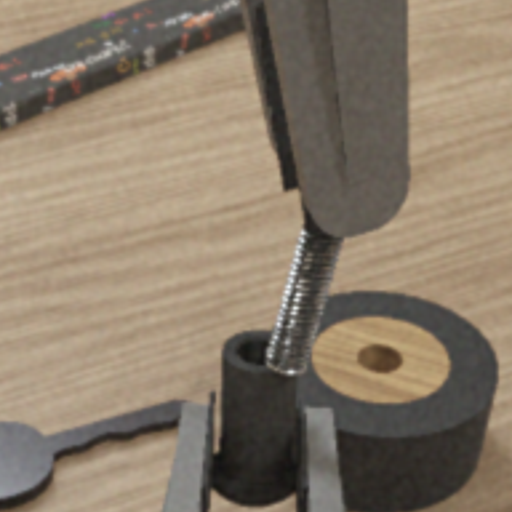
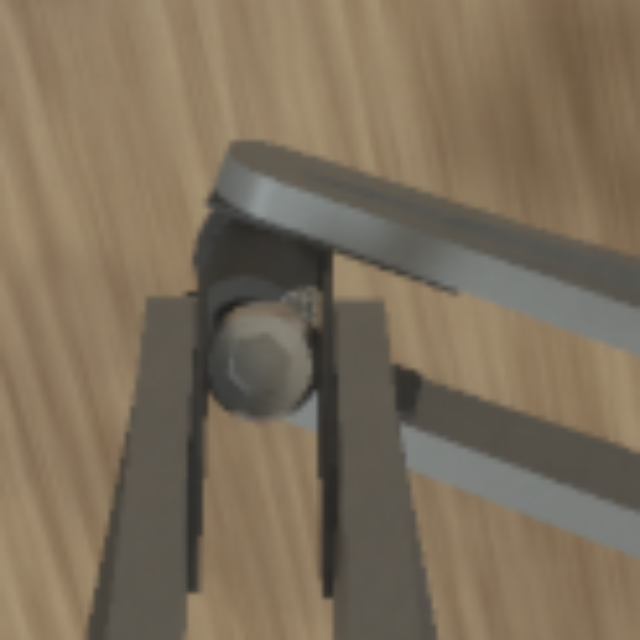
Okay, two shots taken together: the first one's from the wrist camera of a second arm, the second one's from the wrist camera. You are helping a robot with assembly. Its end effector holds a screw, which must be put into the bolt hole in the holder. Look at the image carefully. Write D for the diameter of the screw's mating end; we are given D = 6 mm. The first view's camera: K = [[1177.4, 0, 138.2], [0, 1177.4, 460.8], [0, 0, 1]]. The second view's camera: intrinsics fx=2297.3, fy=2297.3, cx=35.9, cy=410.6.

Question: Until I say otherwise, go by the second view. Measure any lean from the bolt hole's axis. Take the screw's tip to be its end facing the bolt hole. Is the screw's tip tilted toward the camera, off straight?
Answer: No.

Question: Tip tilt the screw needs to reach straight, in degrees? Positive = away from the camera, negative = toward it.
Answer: -12°

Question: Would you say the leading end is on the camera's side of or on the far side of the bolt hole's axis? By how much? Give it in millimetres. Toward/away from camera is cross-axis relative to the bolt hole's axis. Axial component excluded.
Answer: 3 mm to the camera's side

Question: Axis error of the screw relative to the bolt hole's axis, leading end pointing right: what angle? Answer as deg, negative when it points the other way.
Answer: 6

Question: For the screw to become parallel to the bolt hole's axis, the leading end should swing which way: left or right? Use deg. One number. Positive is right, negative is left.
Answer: -6

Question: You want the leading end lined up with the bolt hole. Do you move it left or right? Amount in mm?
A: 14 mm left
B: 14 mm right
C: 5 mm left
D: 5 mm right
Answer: C

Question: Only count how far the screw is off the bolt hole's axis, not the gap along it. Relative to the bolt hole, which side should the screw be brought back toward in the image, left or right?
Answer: Left
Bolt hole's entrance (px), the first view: (260, 350)
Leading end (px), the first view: (285, 365)
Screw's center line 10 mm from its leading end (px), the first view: (303, 300)
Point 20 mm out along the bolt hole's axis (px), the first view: (267, 224)
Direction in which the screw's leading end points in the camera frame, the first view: [-0.18, 0.83, 0.52]
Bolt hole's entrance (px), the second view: (246, 334)
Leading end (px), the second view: (307, 319)
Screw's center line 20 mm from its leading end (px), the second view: (279, 346)
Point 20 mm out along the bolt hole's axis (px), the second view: (227, 414)
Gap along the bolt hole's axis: 1 mm
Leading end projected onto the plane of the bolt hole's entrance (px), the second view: (308, 316)
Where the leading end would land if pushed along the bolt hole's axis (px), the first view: (285, 370)

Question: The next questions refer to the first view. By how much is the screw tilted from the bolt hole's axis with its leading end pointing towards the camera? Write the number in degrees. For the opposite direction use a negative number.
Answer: 8
